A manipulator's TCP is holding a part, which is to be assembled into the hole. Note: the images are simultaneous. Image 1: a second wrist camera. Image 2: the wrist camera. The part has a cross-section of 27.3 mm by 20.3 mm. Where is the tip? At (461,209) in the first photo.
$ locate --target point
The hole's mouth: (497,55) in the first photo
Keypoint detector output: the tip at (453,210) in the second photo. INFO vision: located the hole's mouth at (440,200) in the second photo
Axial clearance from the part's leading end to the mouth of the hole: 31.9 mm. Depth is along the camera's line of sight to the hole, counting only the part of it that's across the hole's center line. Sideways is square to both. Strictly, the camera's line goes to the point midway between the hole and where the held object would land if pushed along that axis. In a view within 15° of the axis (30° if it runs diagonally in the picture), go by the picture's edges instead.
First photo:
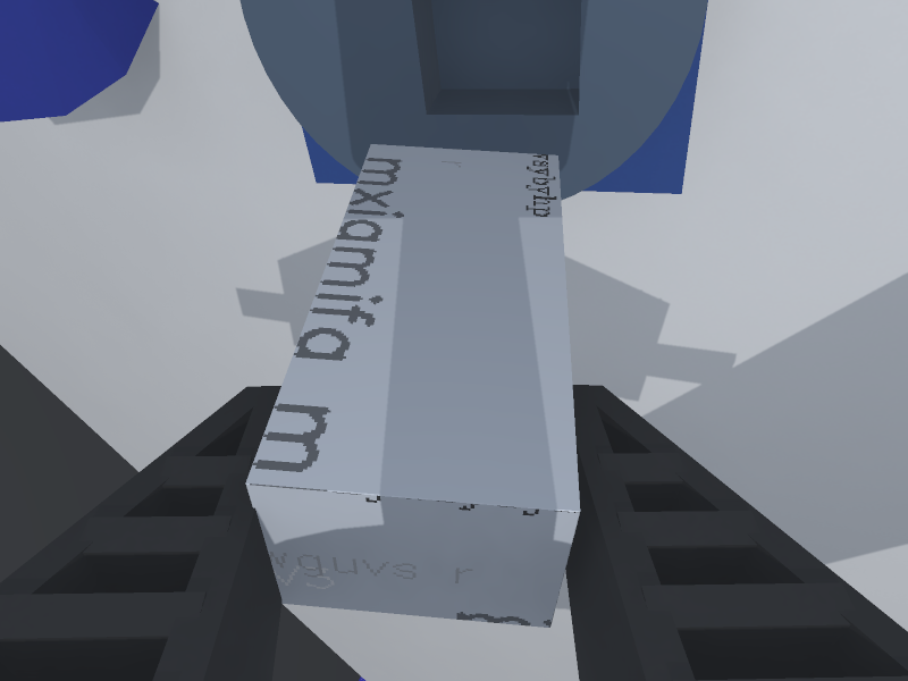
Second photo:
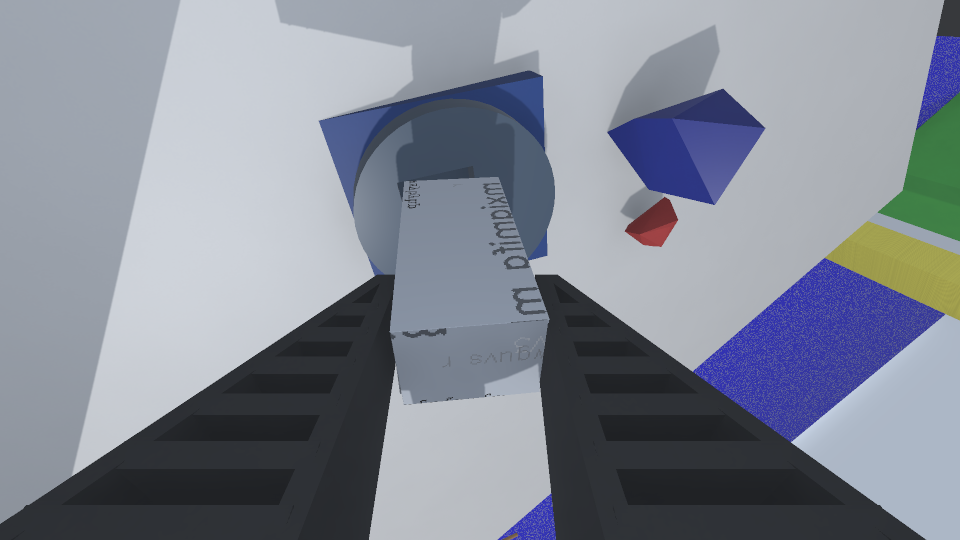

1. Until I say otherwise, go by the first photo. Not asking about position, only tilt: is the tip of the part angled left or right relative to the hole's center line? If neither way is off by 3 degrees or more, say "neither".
Left
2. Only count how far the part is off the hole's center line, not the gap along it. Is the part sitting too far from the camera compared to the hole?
Yes
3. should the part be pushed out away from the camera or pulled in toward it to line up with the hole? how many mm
pulled in toward the camera, 10.8 mm
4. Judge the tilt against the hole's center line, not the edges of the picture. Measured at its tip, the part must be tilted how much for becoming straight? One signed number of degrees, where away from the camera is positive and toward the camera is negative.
-4°
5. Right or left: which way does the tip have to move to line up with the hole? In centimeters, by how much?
Left, 0.50 cm
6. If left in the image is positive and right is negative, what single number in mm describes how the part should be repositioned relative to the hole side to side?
+5.0 mm
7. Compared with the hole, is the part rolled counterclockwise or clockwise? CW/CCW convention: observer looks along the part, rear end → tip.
Clockwise
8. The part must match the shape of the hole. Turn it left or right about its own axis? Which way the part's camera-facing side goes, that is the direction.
Left
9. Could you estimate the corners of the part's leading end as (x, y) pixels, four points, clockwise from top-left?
(371,143), (558,155), (542,268), (378,257)
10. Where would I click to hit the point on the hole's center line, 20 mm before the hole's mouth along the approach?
(474,103)
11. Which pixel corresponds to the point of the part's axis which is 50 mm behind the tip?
(425,470)
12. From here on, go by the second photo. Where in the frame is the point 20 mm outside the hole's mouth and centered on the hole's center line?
(450,225)
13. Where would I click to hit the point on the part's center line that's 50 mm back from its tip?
(467,325)
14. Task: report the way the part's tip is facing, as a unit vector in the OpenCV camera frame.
[-0.11, -0.59, 0.80]
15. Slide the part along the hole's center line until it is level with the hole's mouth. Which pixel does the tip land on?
(435,171)
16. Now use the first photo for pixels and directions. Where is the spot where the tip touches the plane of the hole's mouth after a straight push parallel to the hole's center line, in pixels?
(498,119)
